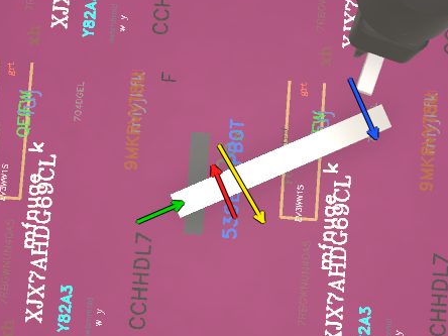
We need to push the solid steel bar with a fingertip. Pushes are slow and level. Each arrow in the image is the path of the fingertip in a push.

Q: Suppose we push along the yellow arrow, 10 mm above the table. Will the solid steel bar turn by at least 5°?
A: Yes.
